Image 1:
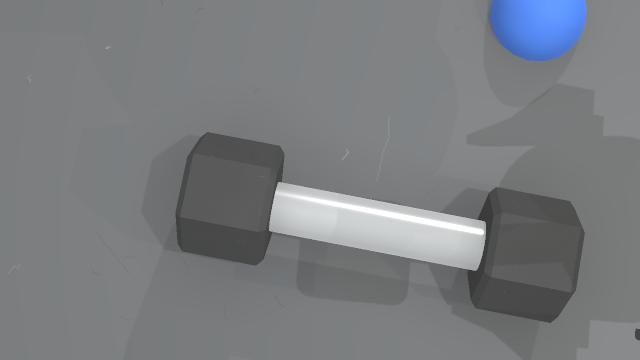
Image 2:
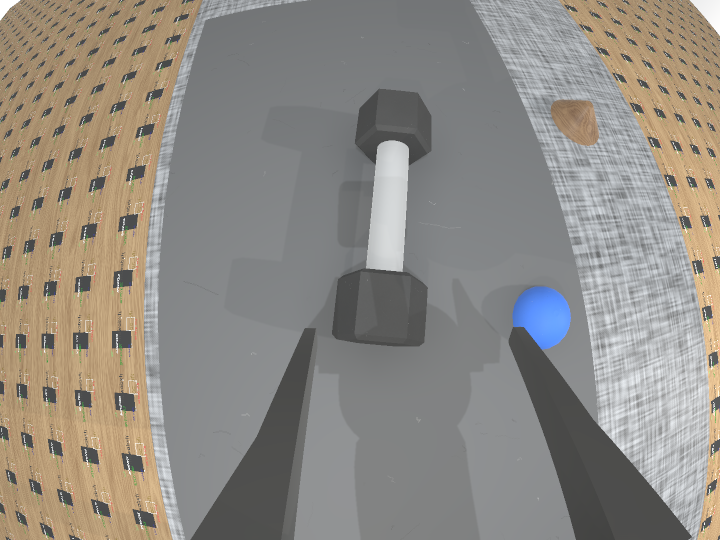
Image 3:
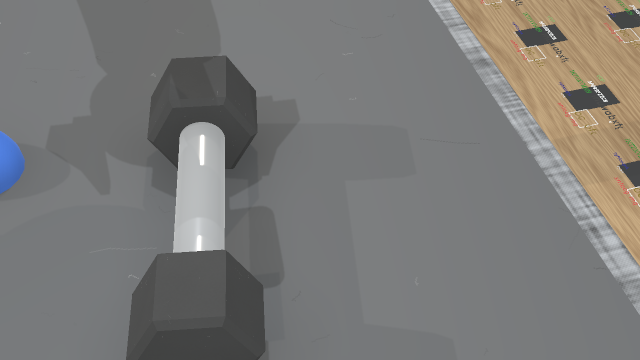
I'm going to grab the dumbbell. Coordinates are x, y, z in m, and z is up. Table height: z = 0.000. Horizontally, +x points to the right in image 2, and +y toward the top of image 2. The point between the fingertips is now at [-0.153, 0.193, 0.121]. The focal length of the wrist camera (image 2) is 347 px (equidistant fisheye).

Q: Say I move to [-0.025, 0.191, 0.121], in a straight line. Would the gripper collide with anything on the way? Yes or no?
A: No
